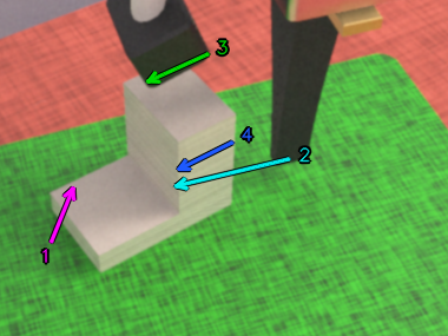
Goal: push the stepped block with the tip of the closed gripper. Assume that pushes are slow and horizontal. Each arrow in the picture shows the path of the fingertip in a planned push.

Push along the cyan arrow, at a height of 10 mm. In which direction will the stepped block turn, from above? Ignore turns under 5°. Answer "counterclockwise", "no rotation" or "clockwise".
clockwise
